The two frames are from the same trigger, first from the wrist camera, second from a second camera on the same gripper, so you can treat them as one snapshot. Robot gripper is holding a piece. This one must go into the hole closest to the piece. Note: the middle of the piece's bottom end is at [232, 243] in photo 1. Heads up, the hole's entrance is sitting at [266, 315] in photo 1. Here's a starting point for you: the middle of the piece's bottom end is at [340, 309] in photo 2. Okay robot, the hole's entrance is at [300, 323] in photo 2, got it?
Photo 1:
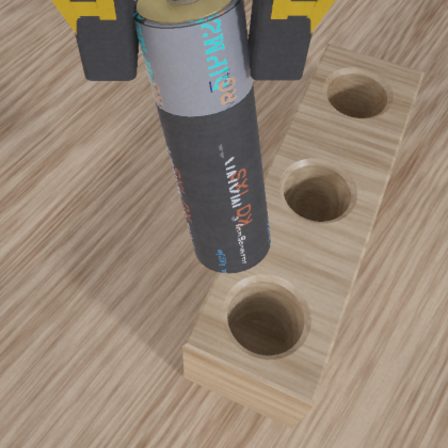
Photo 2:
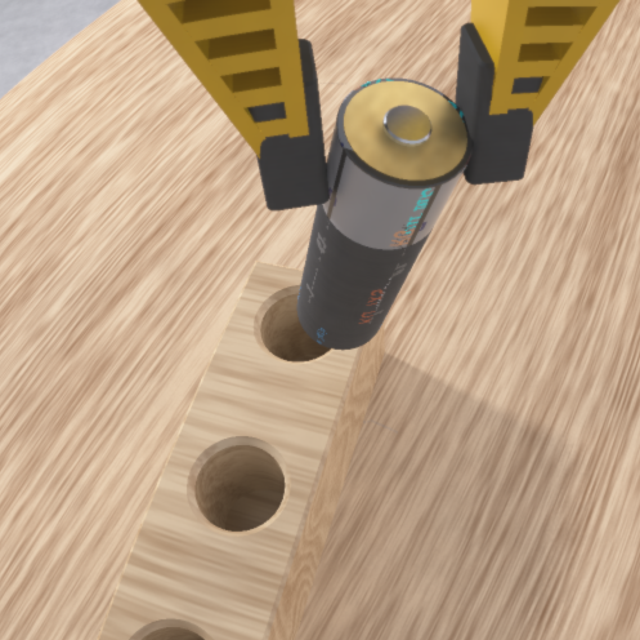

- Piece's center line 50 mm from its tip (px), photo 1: [203, 88]
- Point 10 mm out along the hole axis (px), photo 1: [270, 302]
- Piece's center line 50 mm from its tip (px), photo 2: [380, 197]
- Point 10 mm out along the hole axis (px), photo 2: [295, 301]
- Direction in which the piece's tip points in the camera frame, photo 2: [-0.20, 0.33, 0.92]
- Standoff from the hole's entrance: 21 mm
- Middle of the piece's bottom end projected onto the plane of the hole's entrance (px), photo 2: [345, 355]
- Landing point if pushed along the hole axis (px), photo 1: [228, 276]
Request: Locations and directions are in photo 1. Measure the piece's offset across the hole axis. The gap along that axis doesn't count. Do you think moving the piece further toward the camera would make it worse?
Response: No
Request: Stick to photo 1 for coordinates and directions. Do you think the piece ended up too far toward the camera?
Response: No
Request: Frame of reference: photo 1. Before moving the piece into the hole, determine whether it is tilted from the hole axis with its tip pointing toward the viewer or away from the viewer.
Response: Toward
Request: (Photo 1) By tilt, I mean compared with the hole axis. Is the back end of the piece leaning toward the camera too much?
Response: No
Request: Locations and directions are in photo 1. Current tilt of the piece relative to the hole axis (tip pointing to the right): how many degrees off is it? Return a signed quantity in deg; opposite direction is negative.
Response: 12.8
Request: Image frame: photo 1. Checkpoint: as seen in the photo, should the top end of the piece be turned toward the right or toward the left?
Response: right
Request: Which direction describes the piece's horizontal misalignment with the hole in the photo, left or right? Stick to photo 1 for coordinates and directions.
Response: Left
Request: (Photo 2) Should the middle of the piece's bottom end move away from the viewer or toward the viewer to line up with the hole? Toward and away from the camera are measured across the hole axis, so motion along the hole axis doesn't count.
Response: Away
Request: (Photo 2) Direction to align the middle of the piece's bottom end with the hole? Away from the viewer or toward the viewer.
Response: Away
